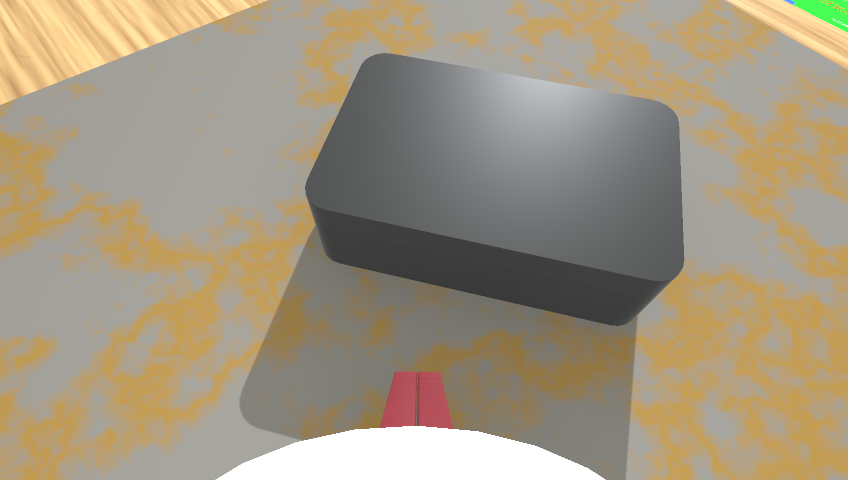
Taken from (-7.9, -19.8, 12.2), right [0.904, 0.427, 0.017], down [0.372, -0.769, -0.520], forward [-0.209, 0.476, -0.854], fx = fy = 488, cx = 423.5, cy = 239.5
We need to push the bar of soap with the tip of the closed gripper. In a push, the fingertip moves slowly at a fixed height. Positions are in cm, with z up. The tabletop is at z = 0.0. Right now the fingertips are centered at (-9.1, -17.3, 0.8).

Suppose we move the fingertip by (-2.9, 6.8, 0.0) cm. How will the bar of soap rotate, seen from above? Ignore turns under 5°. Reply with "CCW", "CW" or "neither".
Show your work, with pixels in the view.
The push goes from (417, 395) to (427, 151).
In the view, it goes mostly up.
The center of mass is at (494, 181). Projected to the push's height, it's at (492, 193).
The push's line passes left of the center of mass.
Pushing up, left of the center of mass, turns it clockwise.
Answer: CW

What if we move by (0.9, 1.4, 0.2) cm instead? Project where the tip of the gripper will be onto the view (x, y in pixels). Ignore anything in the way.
(478, 355)
